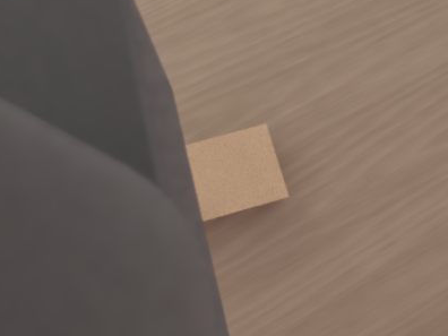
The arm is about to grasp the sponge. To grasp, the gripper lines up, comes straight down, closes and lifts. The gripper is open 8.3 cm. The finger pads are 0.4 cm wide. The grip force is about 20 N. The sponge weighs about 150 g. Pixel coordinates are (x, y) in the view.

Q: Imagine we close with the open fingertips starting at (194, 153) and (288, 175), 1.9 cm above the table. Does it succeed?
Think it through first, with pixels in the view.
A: Way in: a finger hits the sponge at (193, 153).
Answer: No.
